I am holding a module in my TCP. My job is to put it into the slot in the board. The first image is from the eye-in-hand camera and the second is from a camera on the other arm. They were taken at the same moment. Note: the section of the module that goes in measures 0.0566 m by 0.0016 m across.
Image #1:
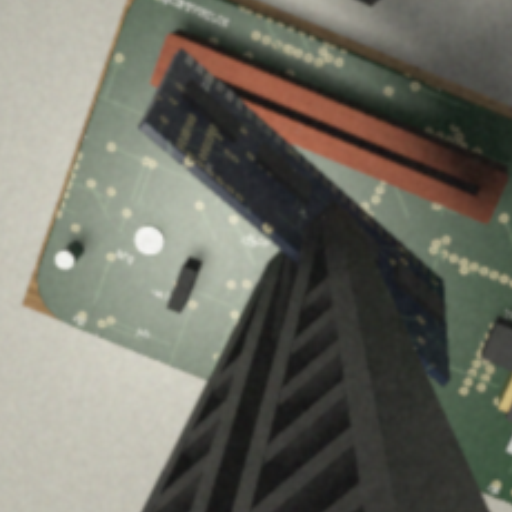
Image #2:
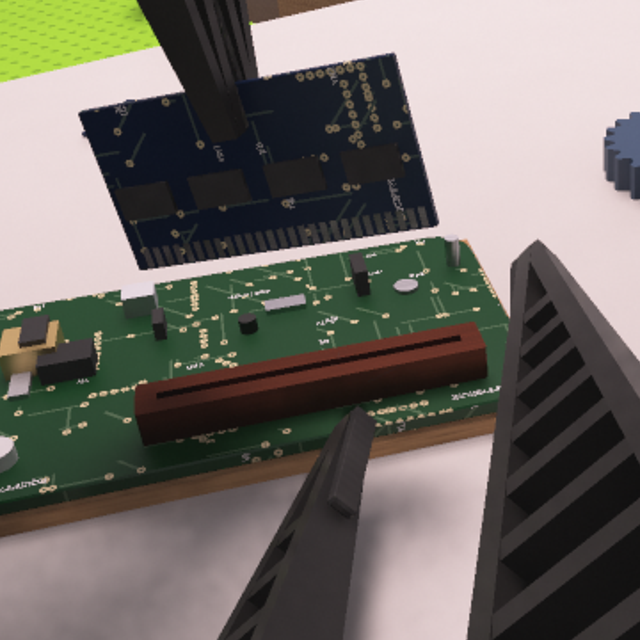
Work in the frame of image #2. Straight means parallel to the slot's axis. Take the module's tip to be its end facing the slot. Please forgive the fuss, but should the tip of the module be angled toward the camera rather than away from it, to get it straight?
No
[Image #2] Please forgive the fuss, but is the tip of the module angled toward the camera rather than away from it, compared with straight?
Yes
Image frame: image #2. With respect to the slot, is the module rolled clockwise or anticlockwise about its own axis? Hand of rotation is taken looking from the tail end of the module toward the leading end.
Clockwise
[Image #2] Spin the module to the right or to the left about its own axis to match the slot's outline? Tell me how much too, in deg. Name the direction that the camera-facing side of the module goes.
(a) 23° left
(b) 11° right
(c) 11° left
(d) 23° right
d
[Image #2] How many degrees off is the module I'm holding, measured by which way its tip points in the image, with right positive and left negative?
8°
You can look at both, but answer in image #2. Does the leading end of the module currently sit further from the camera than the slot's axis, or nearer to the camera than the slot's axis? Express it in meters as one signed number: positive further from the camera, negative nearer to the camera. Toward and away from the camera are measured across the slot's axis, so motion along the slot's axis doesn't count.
0.0008
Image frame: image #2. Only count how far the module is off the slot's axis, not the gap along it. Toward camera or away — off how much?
0.8 mm away from the camera.
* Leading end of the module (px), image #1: (315, 171)
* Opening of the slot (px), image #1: (329, 130)
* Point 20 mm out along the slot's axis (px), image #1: (314, 156)
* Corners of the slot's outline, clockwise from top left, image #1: (182, 62), (479, 186), (474, 196), (178, 73)
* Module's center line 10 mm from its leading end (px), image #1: (311, 198)
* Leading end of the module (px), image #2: (285, 247)
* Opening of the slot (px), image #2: (313, 365)
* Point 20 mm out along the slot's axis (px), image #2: (297, 273)
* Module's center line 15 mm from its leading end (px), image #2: (259, 168)
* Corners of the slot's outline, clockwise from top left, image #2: (158, 392), (458, 335), (460, 340), (158, 398)
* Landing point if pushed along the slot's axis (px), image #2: (306, 364)
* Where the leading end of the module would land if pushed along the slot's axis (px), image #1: (334, 136)
